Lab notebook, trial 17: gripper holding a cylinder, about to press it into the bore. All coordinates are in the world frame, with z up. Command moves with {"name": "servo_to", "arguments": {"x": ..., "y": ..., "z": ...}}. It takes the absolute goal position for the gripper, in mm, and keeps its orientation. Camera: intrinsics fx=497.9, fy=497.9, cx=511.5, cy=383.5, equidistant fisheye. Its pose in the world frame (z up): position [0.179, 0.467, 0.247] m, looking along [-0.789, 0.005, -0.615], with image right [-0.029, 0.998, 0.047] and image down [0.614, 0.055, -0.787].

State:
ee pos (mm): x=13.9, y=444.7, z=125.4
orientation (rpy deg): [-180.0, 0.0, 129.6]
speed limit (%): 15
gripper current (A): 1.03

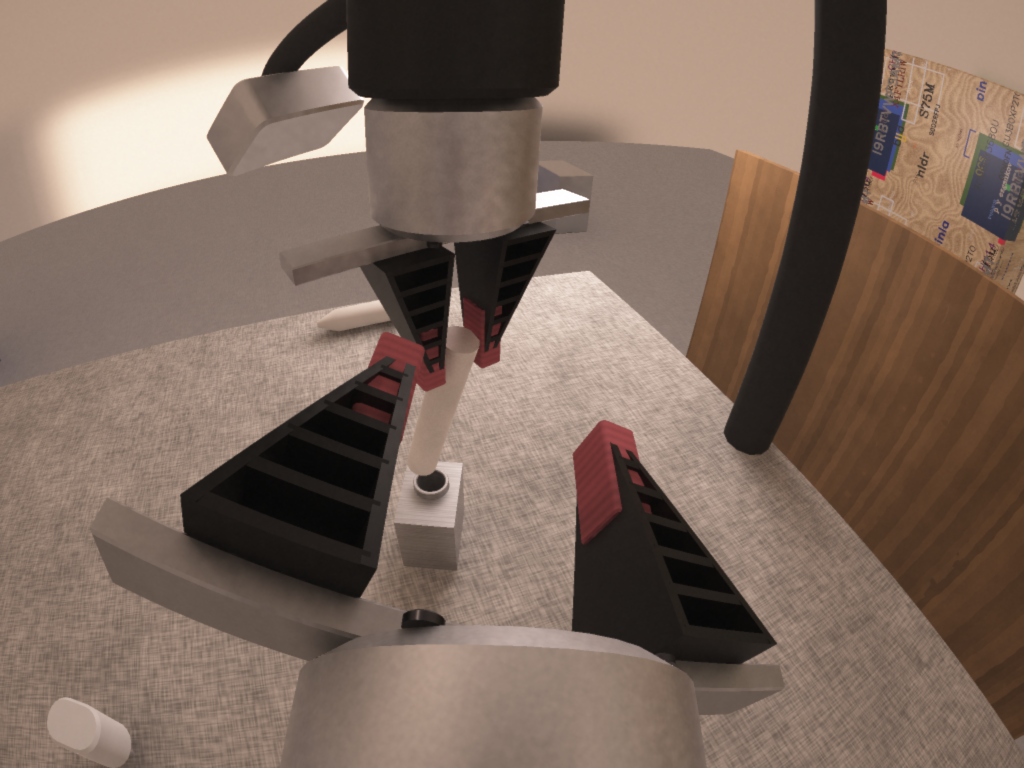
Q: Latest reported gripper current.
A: 1.03 A

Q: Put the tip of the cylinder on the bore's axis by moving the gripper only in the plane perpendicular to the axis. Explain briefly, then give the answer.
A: Now at x=13.9, y=444.7, z=125.4
Move by x=-6.9, y=2.4, z=0.0
x: 13.9 - 6.9 = 7.0
y: 444.7 + 2.4 = 447.1
z: 125.4 + 0.0 = 125.4
Answer: {"name": "servo_to", "arguments": {"x": 7.0, "y": 447.1, "z": 125.4}}
